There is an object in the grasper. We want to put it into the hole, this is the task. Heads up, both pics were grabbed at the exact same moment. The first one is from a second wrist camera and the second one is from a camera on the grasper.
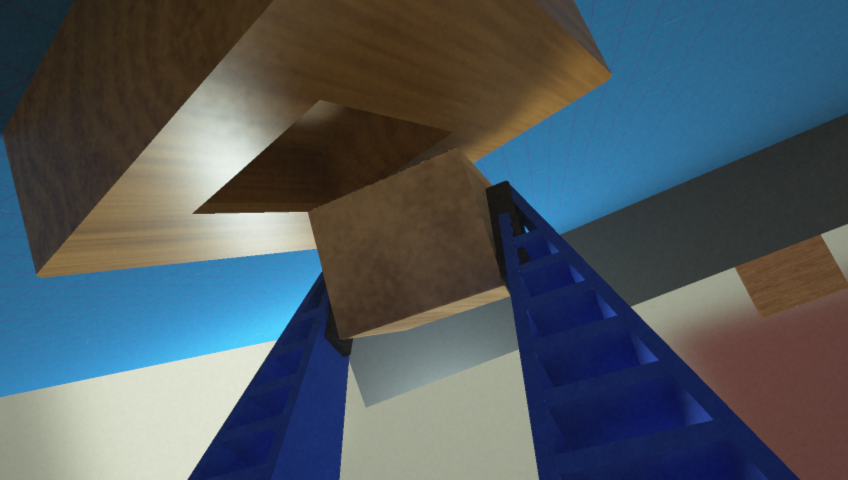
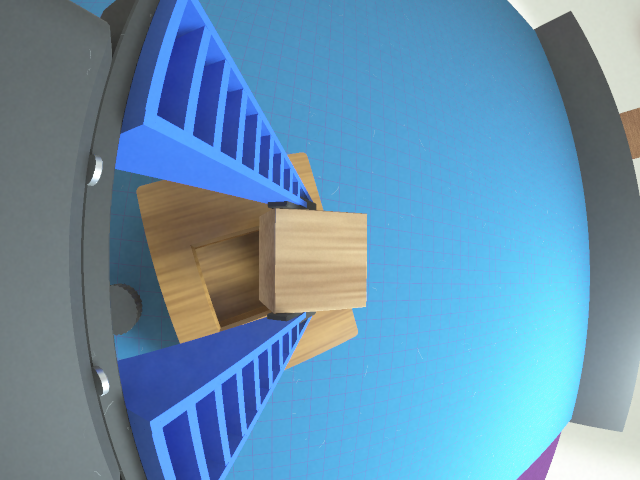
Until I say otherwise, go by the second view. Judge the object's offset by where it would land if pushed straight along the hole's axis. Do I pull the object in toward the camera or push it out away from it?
Pull it in toward the camera, 28.1 mm.
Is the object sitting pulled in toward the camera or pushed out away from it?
Pushed out away from the camera, 28.1 mm.
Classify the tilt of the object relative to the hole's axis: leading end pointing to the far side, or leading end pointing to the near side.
Far side
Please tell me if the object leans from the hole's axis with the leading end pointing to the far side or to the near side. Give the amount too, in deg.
4° to the far side
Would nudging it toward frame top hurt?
Yes
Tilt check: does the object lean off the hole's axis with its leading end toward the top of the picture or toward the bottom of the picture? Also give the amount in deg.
4° up
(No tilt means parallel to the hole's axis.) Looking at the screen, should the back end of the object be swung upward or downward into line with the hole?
upward
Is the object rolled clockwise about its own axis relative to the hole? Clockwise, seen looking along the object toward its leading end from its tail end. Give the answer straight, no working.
Yes
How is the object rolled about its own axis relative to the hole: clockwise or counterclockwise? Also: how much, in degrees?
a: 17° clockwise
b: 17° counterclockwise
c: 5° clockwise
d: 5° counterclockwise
a
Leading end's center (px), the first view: (410,197)
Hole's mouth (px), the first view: (330,170)
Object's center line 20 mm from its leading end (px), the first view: (428,259)
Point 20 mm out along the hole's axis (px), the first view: (356,241)
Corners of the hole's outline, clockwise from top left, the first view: (203,210), (321,107), (444,135), (335,208)
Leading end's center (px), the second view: (298,258)
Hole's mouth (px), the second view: (246,275)
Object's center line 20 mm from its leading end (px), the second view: (311,259)
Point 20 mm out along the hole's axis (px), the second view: (255,276)
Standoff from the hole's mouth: 7.8 mm
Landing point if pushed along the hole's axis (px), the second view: (293,258)
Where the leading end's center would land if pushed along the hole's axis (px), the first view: (400,174)
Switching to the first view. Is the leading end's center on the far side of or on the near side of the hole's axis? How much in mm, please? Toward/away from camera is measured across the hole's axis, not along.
23.4 mm to the far side
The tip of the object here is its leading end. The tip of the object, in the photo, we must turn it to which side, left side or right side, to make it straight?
left
